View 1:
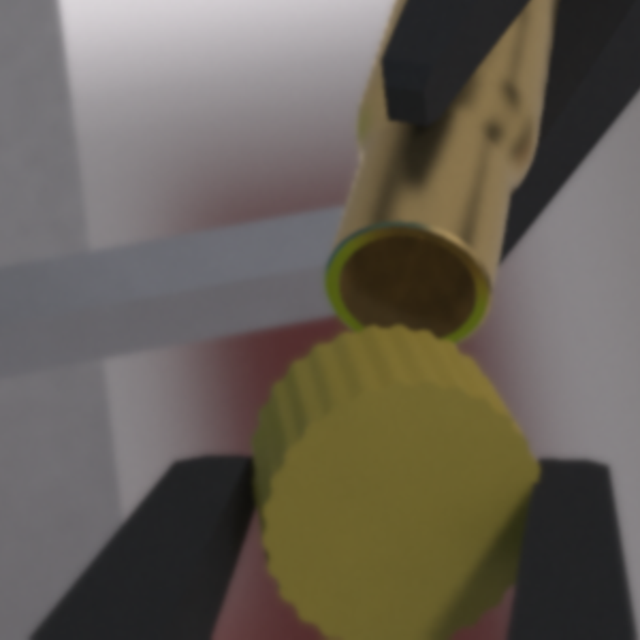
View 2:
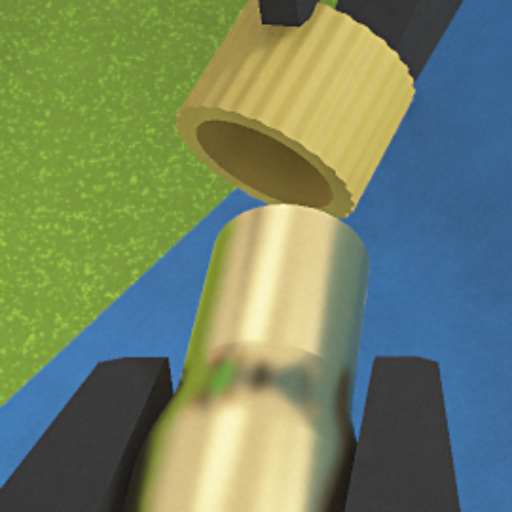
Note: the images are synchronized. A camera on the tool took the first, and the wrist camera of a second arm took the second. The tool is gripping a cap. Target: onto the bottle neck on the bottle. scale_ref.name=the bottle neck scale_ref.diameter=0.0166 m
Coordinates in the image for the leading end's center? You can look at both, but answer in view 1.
x=380, y=447

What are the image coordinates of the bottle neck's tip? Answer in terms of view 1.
x=407, y=290

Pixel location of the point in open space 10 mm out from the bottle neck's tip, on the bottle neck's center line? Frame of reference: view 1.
x=390, y=359

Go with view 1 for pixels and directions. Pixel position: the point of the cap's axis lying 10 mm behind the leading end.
x=395, y=488

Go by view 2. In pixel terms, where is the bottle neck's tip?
x=292, y=259

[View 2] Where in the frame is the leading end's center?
x=264, y=165

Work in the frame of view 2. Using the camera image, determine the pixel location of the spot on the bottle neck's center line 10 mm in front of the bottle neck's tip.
x=304, y=195

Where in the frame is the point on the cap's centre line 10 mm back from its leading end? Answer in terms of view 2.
x=303, y=96

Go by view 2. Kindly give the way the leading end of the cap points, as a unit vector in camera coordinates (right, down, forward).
[-0.39, 0.78, -0.49]

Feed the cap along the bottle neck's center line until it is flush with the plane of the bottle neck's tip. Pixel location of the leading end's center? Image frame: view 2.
x=241, y=263

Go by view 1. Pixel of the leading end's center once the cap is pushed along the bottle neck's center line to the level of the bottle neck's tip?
x=407, y=333

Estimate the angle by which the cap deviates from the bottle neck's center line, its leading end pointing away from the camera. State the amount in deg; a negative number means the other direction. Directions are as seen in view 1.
28

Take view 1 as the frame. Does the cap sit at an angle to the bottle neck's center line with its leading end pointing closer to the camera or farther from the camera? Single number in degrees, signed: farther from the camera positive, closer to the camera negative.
28

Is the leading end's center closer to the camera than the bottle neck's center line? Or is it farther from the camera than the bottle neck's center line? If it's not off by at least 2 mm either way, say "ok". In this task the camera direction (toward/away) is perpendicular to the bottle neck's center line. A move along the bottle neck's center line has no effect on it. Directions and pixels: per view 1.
farther

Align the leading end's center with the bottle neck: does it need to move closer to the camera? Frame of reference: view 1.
yes

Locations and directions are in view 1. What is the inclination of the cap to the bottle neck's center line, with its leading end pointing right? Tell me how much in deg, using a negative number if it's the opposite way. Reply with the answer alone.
-12

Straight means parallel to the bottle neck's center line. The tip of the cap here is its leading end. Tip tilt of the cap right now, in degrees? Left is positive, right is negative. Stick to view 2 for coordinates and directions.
+17°

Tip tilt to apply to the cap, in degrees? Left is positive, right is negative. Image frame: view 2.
-17°
